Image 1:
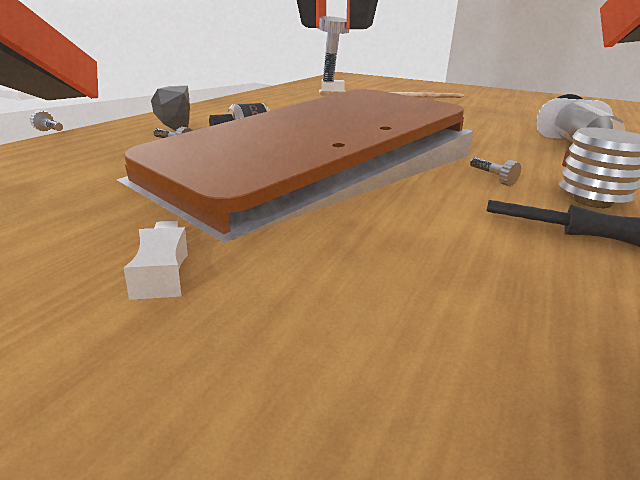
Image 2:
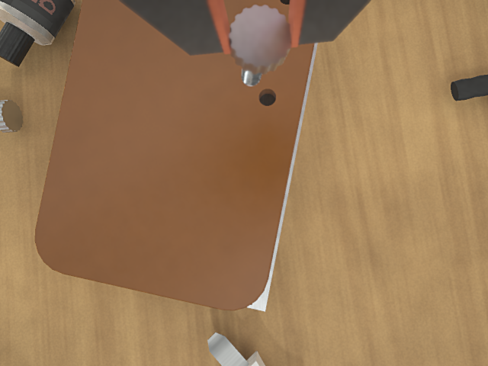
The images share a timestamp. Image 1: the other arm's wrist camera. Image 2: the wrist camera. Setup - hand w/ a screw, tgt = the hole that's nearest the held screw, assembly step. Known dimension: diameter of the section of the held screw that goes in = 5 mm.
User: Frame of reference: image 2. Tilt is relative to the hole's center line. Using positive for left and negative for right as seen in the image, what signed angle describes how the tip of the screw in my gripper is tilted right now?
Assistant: 8°

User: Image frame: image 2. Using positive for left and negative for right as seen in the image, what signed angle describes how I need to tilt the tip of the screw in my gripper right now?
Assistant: -8°

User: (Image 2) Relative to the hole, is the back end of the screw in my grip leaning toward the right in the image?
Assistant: Yes

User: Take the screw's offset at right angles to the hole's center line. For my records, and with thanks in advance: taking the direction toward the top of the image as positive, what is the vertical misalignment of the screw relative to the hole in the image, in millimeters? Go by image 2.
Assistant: -1.9 mm

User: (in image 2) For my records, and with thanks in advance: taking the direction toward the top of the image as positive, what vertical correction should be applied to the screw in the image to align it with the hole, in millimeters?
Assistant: +1.9 mm

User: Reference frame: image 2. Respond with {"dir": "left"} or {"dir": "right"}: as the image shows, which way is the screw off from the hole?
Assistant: {"dir": "left"}

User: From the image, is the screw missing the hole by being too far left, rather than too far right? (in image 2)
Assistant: Yes

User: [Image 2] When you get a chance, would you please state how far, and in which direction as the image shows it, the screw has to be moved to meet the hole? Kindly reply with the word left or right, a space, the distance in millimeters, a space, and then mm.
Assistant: right 3.9 mm
